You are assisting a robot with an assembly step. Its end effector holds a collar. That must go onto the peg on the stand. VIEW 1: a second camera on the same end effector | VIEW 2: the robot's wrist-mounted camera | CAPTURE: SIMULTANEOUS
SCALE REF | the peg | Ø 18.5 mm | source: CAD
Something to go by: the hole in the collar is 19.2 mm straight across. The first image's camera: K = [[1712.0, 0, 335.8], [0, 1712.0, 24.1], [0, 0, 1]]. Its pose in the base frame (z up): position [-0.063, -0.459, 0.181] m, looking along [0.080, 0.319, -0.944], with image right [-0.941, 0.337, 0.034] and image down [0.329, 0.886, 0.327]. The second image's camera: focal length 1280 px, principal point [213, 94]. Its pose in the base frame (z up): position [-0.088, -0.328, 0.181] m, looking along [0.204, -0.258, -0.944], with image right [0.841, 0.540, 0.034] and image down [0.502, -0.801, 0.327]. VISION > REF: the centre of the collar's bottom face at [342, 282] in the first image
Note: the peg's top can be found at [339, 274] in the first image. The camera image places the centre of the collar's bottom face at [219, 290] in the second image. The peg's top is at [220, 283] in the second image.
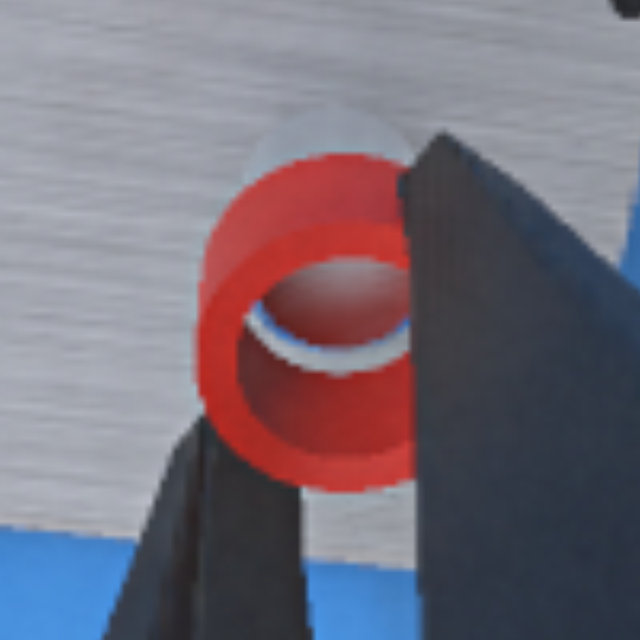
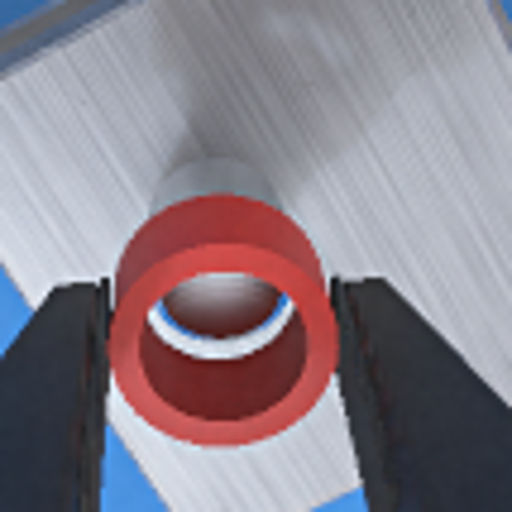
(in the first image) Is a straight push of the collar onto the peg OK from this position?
Yes. It's lined up and straight, so push it straight on.
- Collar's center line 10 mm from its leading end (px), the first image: [346, 336]
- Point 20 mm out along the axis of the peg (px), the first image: [347, 388]
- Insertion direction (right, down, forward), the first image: [-0.03, -0.33, 0.94]
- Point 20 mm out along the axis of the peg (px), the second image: [228, 368]
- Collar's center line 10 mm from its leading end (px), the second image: [222, 330]
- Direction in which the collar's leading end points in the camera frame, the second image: [-0.03, -0.32, 0.95]
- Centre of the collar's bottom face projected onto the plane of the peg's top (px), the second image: [218, 283]
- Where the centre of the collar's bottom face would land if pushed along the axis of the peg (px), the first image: [341, 272]
